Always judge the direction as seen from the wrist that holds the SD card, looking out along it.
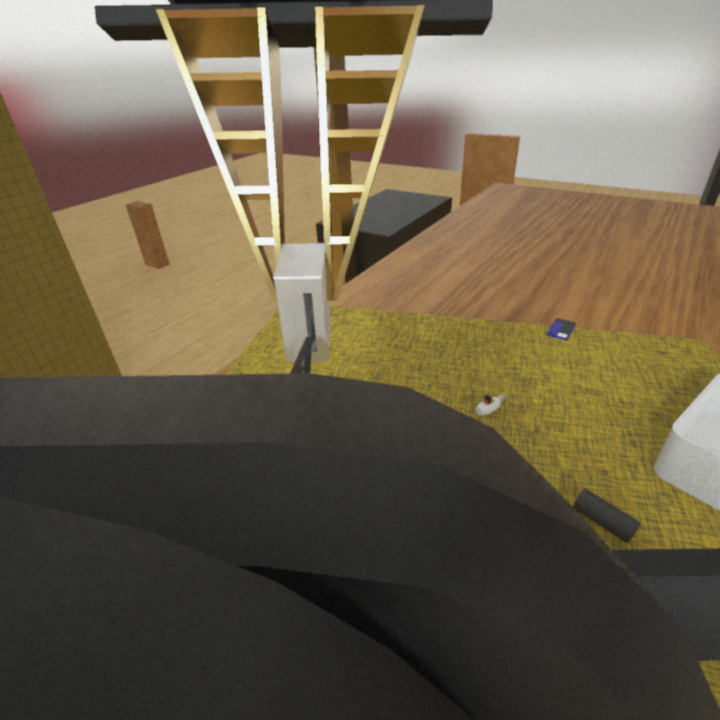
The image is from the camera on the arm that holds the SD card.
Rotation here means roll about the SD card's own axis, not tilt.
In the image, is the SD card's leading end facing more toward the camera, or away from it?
Away
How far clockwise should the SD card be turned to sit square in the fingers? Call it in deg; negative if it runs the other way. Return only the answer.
-24
